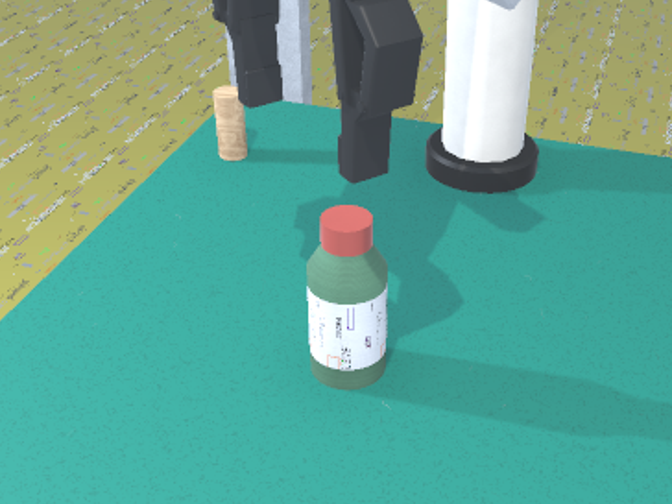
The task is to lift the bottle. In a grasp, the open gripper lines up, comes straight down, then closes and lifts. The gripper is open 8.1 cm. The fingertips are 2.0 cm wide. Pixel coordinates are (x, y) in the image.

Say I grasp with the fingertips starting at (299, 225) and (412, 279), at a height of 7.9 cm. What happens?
It's held firmly, and lifts cleanly.
